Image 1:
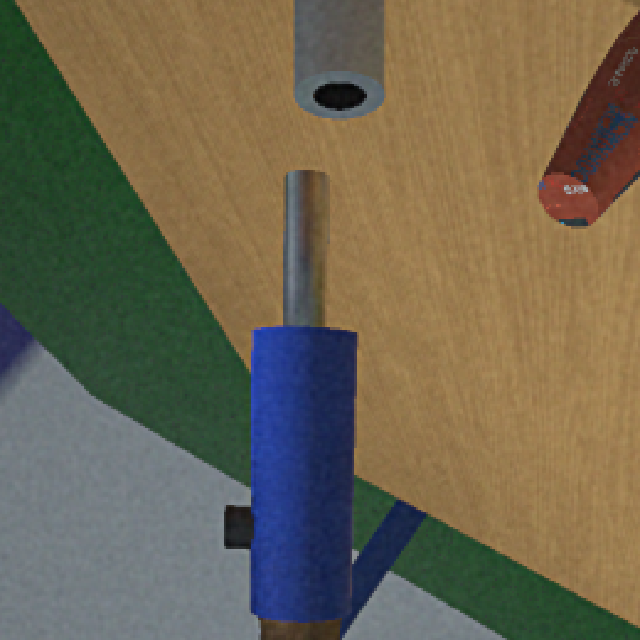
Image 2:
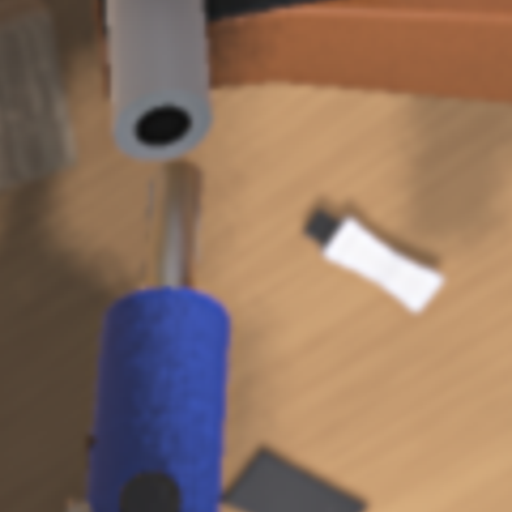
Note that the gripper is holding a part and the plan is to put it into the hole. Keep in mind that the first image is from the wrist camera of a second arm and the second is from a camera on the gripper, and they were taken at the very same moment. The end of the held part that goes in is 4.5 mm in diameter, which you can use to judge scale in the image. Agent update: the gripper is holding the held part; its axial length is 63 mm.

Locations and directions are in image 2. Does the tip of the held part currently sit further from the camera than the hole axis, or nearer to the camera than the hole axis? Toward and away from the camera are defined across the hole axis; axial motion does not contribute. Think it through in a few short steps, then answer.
Image 2: tip at (176, 176), hole at (162, 126)
Image 1: tip at (307, 176), hole at (339, 96)
Let g be the gap along the axis, d the offset away from image 2's camera, and s the offset to the right in image 2
s ≈ 0.9 mm
In image 2 it looks 4.1 mm out along the axis: 0.76 g + 0.65 d = 4.1
In image 1 it looks -3.1 mm across the axis (right is positive): 1.0 d - 0.05 s = -3.1
Solving: g = 8.0 mm, d = -3.1 mm
So: Nearer
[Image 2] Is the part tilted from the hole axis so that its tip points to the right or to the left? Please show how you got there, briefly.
Tip at (176, 176)
30 mm back along its center line: (153, 490)
If it were straight, that would be at (199, 493)
The difference has a component of 46.2 px to the left
At about 12.82 px/mm, that's 46.2 / 12.82 = 3.6 mm
Its back end leans asin(3.6 / 30) = 7° that way, so its tip points to the right
So: Right
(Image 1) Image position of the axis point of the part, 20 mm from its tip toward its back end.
(304, 386)
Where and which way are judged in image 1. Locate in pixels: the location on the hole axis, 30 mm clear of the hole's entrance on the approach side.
(340, 404)
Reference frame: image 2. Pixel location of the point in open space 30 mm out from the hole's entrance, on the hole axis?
(183, 421)
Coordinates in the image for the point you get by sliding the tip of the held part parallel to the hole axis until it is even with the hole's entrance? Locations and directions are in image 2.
(171, 99)
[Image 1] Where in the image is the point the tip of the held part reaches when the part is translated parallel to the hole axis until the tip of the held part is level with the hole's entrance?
(307, 92)
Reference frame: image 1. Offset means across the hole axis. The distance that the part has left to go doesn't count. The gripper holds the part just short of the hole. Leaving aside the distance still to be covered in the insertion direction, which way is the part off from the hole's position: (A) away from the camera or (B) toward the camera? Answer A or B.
B
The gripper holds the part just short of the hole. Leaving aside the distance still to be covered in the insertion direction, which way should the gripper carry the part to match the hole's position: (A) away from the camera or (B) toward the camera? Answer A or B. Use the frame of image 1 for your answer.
A
